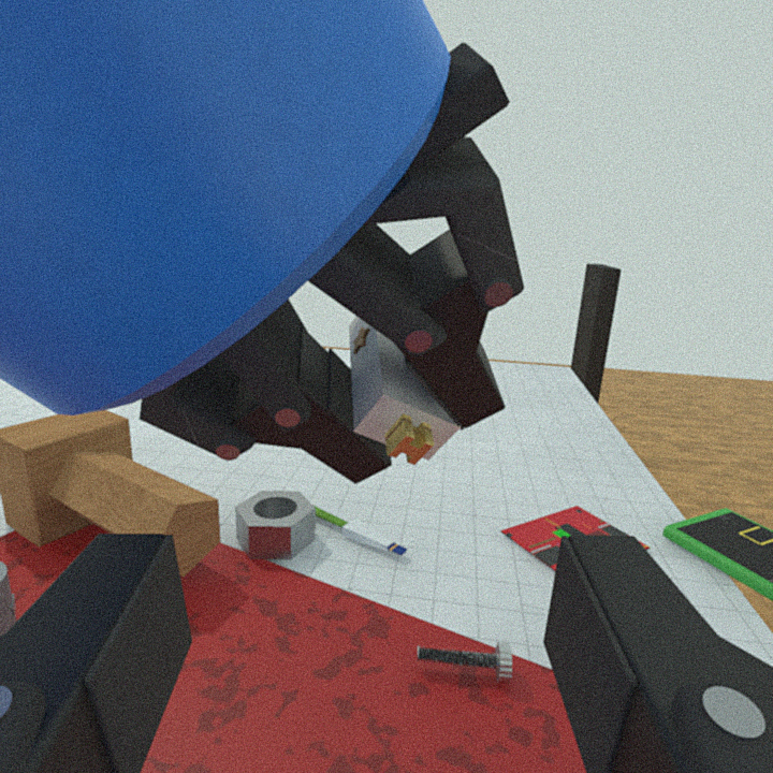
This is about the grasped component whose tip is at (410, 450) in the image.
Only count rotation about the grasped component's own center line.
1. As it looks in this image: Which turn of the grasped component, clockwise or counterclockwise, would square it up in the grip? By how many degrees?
23 degrees clockwise

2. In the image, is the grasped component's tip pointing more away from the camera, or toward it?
Toward
